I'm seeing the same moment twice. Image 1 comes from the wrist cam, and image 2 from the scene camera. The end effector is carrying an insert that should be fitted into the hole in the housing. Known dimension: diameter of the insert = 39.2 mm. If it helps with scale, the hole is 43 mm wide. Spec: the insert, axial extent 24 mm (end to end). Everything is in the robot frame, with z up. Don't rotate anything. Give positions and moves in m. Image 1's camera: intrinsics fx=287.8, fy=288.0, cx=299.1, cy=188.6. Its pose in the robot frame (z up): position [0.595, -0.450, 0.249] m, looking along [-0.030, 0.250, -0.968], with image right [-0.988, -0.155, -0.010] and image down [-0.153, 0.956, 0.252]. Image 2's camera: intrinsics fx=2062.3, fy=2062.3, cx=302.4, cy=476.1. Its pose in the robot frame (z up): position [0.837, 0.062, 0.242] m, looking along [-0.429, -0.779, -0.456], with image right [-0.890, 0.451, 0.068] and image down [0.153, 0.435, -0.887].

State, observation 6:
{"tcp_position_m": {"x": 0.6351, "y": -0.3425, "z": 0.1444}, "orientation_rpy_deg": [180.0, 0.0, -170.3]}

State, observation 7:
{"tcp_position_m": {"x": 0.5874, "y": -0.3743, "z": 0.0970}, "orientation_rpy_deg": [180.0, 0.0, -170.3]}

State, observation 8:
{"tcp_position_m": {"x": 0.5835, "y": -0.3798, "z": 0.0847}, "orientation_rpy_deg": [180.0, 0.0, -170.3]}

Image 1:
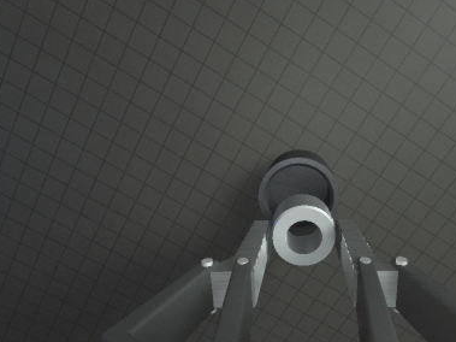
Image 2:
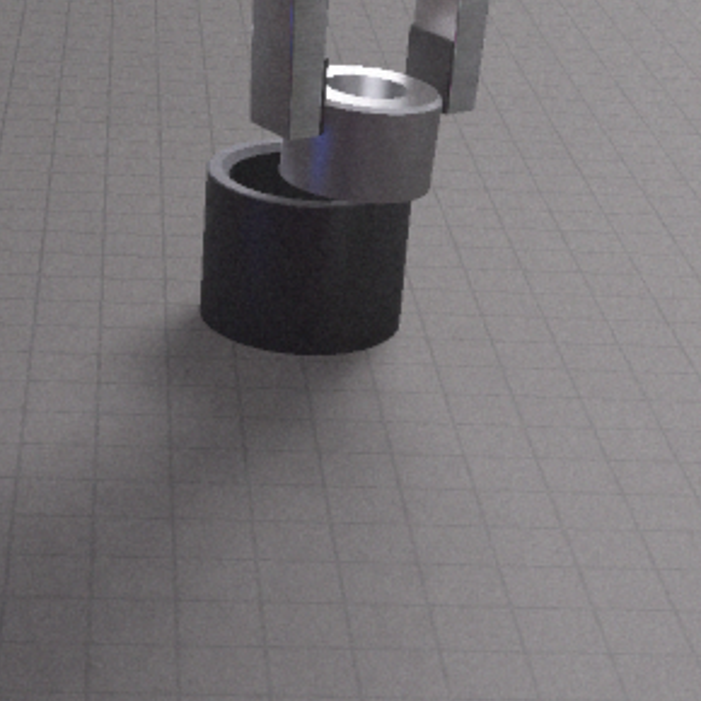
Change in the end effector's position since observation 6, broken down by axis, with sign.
{"x": -0.0516, "y": -0.0373, "z": -0.0597}
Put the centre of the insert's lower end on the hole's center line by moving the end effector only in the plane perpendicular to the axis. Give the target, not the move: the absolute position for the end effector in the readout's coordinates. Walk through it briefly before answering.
Now at {"x": 0.5835, "y": -0.3798, "z": 0.0847}
Move by {"x": 0.0048, "y": -0.0154, "z": 0.0000}
x: 0.5835 + 0.0048 = 0.5883
y: -0.3798 - 0.0154 = -0.3952
z: 0.0847 + 0.0000 = 0.0847
Answer: {"x": 0.5883, "y": -0.3952, "z": 0.0847}
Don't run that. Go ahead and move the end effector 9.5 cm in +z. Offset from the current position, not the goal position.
{"x": 0.0000, "y": 0.0000, "z": 0.0950}
